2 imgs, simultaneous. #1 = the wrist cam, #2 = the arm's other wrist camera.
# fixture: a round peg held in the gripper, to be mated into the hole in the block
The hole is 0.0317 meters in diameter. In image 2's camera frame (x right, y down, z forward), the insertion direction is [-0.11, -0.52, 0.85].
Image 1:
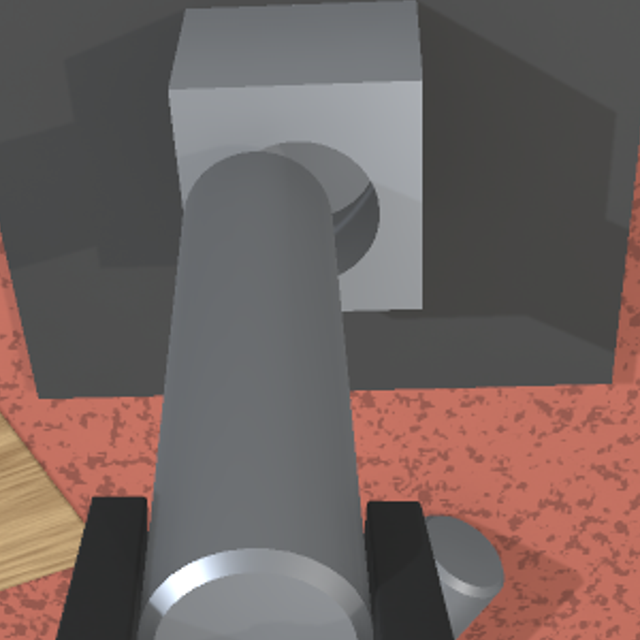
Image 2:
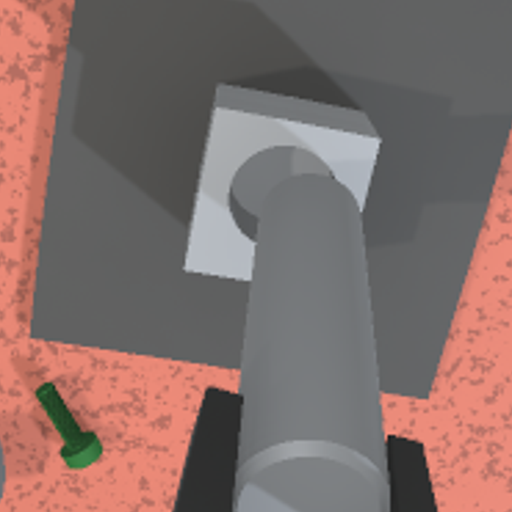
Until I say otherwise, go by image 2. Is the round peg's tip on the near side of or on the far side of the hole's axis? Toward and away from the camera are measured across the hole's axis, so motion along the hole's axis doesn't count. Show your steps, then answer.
Image 2: tip at (310, 218), hole at (283, 198)
Image 1: tip at (258, 219), hole at (300, 215)
Let g be the gap along the axis, d the offset away from image 2's camera, and s the offset to the right in image 2
s ≈ 6.2 mm
In image 2 it looks 6.8 mm out along the axis: 0.3 g + 0.95 d - 0.03 s = 6.8
In image 1 it looks 1.3 mm out along the axis: 0.5 g - 0.75 d + 0.43 s = 1.3
Solving: g = 5.6 mm, d = 5.6 mm
So: far side

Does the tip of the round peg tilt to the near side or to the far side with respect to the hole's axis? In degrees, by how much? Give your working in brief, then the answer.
If it were straight, the round peg would be seen about 19° from end-on
It's seen about 24° from end-on
Its tail end leans 24 - 19 = 5° to the far side, so its tip points to the near side
So: near side, 5°

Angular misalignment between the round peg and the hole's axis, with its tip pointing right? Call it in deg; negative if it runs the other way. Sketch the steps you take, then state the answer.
Tip at (310, 218)
50 mm back along its center line: (309, 301)
If it were straight, that would be at (325, 283)
The difference has a component of 19.6 px left
At about 4.21 px/mm, that's 19.6 / 4.21 = 4.7 mm
Its tail end leans asin(4.7 / 50) = 5° that way, so its tip points right
So: 5

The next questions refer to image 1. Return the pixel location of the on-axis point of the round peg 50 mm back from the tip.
(257, 344)

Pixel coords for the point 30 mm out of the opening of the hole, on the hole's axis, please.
(295, 298)

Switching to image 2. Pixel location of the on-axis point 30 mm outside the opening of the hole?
(289, 232)

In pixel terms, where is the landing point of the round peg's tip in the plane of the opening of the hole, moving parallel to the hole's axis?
(308, 211)

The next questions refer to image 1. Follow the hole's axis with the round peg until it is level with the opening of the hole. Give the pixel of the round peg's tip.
(259, 204)
